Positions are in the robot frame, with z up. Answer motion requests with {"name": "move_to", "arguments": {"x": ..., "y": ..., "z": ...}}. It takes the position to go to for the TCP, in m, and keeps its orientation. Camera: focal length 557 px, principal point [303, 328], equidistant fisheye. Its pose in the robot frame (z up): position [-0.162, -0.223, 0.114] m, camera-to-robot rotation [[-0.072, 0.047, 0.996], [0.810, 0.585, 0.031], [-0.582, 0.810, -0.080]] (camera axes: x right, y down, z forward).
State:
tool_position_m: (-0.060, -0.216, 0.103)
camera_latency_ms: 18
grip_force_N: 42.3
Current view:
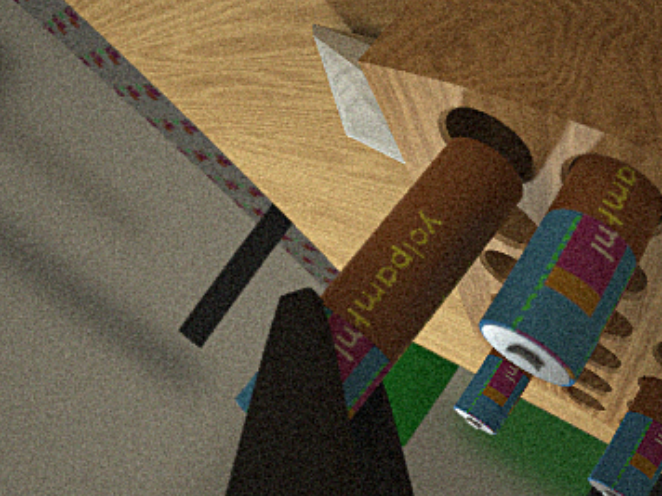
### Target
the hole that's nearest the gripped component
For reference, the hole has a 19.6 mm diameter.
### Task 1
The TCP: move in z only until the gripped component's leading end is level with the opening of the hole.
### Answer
{"name": "move_to", "arguments": {"x": -0.060, "y": -0.216, "z": 0.101}}
